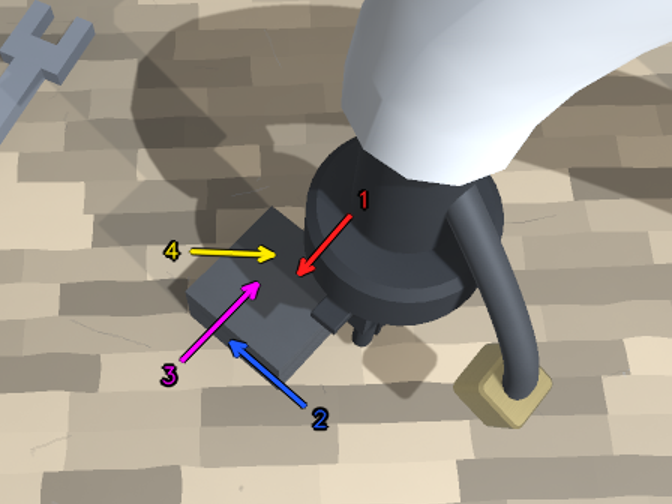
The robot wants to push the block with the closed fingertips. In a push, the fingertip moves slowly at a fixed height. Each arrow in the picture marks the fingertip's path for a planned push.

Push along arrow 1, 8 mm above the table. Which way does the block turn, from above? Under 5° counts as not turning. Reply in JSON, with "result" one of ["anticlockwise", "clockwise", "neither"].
{"result": "neither"}
